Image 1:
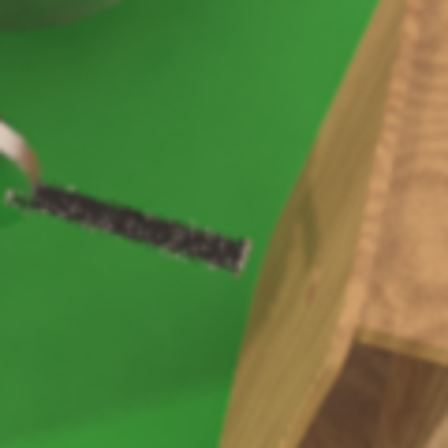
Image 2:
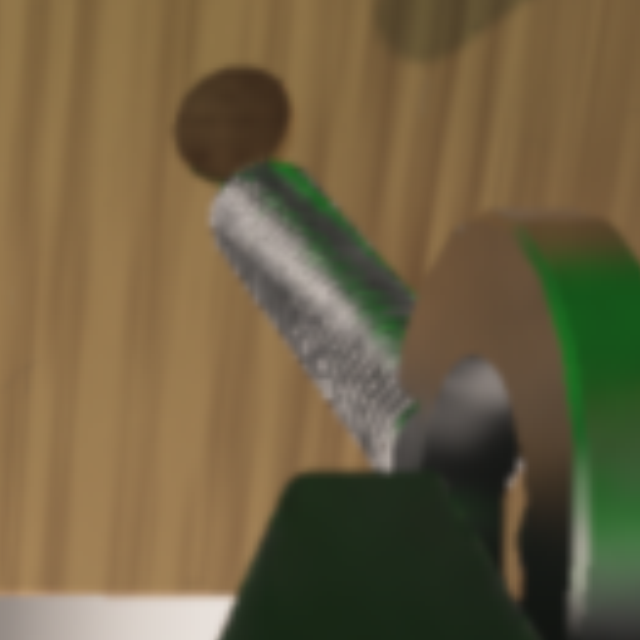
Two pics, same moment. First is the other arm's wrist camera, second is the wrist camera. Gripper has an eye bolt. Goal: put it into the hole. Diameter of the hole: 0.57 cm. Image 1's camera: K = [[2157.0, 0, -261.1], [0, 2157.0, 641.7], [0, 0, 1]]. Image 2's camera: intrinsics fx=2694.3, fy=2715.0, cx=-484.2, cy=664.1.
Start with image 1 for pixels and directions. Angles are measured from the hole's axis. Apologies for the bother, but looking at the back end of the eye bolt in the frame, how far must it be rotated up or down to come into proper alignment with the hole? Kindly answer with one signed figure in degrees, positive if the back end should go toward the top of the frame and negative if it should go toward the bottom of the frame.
-2°
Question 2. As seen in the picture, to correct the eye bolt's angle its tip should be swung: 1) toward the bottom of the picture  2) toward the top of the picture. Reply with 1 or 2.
2
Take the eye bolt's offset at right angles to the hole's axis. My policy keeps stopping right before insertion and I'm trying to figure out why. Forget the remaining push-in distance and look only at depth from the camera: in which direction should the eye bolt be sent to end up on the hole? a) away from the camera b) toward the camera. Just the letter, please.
a
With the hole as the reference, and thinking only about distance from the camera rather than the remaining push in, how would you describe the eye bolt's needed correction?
Further from the camera
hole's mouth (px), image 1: [313, 284]
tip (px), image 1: [244, 258]
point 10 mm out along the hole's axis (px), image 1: [234, 263]
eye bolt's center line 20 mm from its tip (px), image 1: [87, 210]
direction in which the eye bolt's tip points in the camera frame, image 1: [0.95, 0.31, -0.08]
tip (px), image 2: [264, 212]
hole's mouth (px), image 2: [235, 126]
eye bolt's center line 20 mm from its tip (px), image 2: [381, 360]
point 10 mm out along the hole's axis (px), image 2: [273, 180]
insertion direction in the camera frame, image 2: [0.08, -0.42, 0.91]
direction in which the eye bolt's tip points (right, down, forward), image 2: [0.03, -0.43, 0.90]
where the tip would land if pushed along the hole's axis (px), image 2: [230, 160]
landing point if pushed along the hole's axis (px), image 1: [317, 277]
